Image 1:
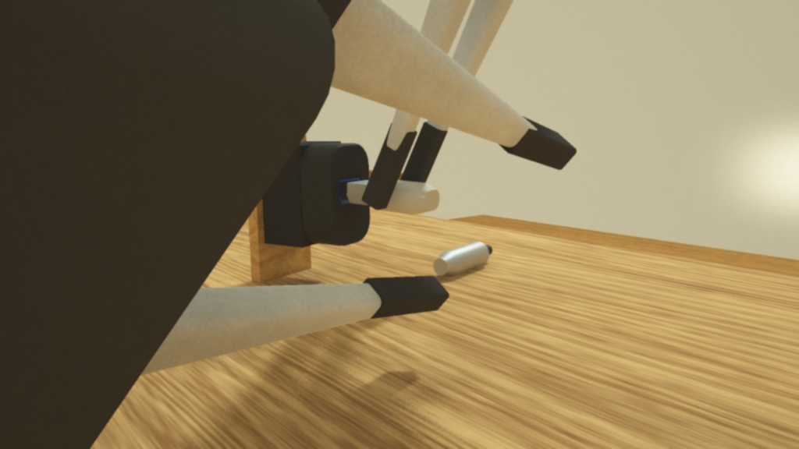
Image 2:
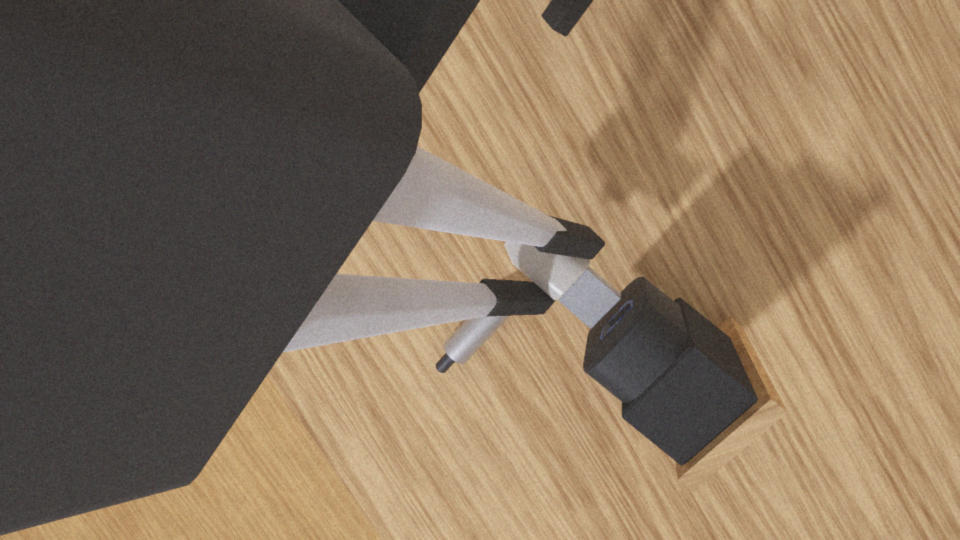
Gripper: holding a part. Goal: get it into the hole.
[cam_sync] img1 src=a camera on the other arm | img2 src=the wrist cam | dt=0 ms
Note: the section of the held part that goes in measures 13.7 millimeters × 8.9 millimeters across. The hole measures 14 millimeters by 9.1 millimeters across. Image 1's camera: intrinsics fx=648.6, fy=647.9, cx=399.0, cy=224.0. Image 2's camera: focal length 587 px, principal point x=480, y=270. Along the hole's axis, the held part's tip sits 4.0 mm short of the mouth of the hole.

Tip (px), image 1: x=356, y=191
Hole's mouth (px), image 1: x=348, y=191
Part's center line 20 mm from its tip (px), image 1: x=394, y=195
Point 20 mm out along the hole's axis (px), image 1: x=387, y=193
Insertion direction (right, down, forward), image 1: [-0.84, -0.07, 0.53]
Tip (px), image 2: x=606, y=309
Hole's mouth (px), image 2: x=616, y=317
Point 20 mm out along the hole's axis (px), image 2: x=567, y=278
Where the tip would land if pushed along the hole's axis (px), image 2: x=616, y=317
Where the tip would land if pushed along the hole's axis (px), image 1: x=348, y=191
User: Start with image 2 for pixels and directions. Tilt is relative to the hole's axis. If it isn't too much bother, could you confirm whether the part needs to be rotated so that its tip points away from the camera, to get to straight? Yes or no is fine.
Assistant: Yes
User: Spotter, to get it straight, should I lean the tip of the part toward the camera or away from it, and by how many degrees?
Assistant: Away from the camera, 2°
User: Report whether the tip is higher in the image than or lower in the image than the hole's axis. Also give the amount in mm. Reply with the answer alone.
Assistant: 0.0 mm
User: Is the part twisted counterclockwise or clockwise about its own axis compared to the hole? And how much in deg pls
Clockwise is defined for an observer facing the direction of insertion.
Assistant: 0°
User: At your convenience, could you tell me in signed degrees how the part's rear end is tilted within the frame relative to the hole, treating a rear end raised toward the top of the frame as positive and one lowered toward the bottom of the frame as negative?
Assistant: +2°
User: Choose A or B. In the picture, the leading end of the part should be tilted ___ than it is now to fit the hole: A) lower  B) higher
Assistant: B
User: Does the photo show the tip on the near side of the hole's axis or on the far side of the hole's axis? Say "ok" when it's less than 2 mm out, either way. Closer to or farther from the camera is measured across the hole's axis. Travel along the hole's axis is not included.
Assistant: ok
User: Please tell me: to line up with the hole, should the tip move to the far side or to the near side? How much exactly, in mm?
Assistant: 0.0 mm
